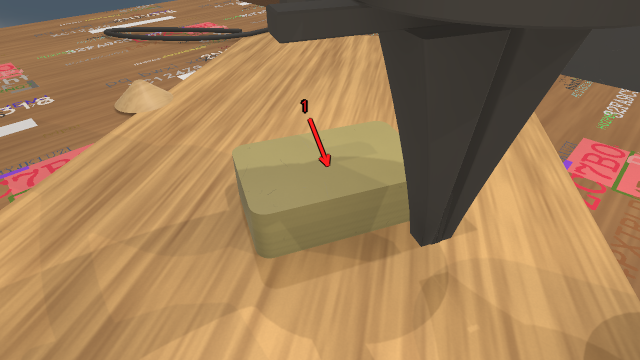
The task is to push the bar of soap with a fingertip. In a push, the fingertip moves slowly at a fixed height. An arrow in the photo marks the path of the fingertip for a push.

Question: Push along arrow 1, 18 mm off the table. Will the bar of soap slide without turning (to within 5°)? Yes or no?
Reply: Yes
